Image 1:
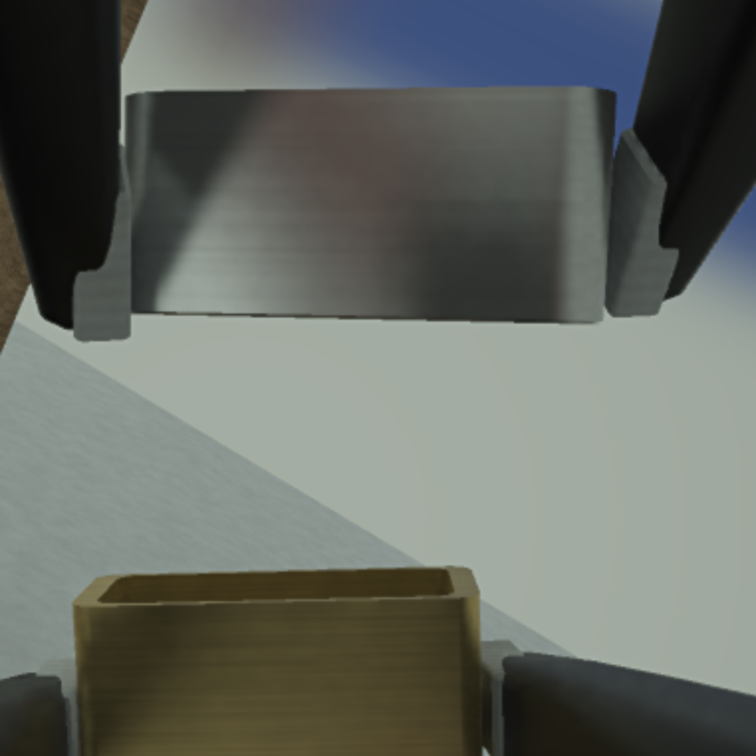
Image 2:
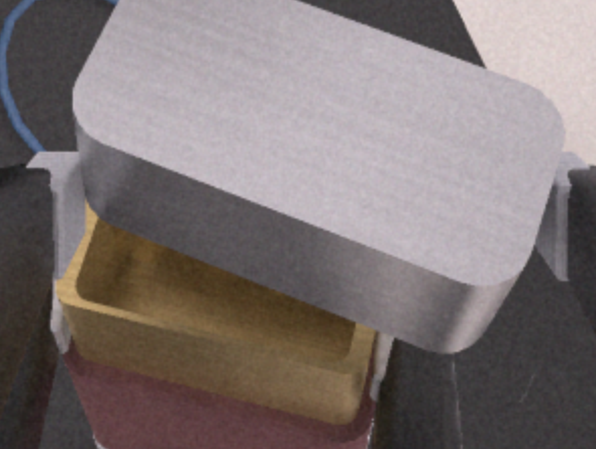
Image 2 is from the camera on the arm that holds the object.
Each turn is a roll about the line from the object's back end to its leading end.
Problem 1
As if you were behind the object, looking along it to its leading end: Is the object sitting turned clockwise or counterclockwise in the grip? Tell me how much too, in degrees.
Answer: 21° clockwise
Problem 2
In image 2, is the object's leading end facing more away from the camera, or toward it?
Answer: away
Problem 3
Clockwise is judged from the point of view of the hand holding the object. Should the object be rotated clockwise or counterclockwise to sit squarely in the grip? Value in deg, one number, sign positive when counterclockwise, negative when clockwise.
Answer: 21
